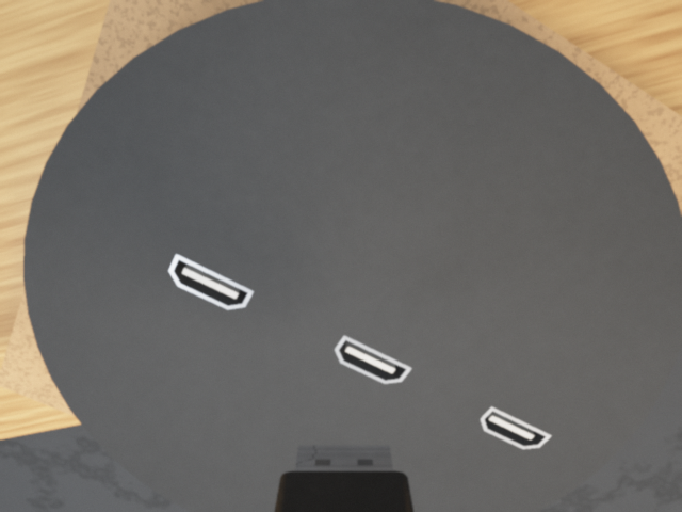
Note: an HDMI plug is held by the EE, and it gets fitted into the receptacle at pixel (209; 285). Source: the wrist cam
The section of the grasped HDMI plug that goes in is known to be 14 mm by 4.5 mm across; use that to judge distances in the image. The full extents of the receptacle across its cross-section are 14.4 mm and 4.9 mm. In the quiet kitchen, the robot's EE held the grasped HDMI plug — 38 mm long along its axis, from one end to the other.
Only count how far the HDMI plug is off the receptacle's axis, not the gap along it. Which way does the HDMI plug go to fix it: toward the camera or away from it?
Toward the camera, 6.3 mm.

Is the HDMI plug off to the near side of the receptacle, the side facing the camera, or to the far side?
far

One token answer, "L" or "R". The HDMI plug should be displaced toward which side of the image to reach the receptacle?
L

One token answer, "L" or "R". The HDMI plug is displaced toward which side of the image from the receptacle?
R

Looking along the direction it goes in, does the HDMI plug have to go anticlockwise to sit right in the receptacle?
No

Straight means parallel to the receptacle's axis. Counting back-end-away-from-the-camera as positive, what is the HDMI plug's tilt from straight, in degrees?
-12 degrees

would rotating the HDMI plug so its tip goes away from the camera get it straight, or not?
no
